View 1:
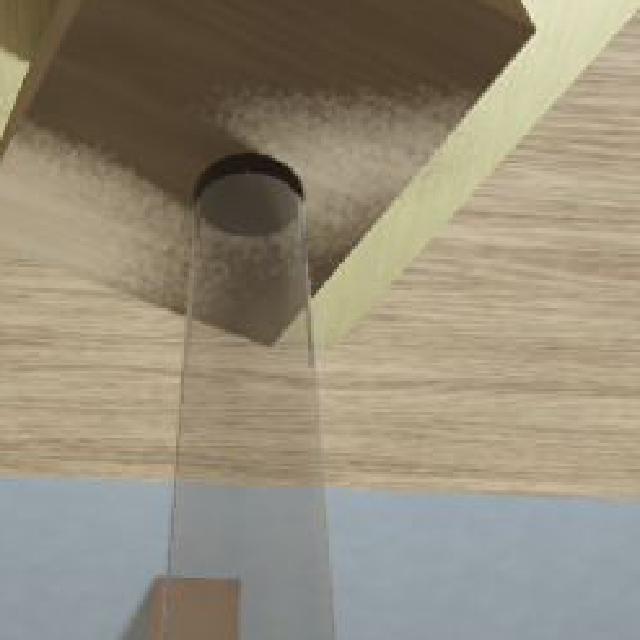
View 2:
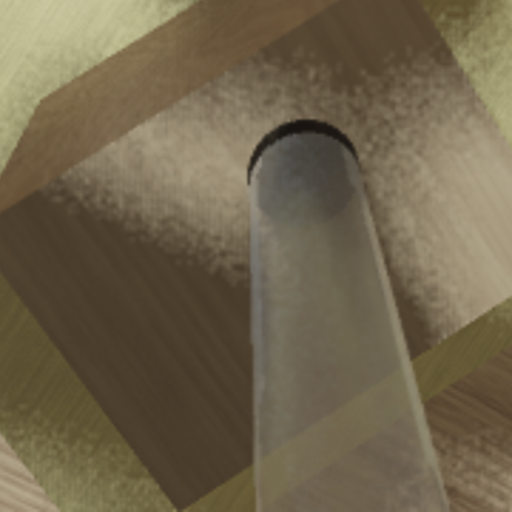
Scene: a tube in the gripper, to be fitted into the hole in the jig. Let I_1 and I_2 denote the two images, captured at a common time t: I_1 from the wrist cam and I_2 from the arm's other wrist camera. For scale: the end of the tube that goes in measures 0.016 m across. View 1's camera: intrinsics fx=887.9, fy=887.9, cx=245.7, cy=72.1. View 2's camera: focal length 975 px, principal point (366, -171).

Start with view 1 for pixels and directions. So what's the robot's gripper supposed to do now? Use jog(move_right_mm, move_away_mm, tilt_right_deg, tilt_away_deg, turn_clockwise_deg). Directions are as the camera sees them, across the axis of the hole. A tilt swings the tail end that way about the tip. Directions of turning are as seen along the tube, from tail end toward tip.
jog(0.0, 0.0, 0, 0, 0)

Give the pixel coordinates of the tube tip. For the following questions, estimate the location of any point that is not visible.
(249, 210)

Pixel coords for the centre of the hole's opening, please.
(248, 196)

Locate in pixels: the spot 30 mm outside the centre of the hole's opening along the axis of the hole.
(249, 361)

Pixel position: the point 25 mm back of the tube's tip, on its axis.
(248, 348)

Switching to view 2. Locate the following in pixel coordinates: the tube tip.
(305, 182)

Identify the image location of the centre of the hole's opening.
(303, 173)

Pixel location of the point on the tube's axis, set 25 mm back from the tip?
(319, 281)

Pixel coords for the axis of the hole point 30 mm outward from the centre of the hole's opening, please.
(320, 290)

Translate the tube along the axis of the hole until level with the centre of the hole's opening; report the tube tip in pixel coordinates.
(303, 173)

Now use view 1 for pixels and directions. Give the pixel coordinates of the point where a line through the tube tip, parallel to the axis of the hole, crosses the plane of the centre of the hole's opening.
(249, 196)
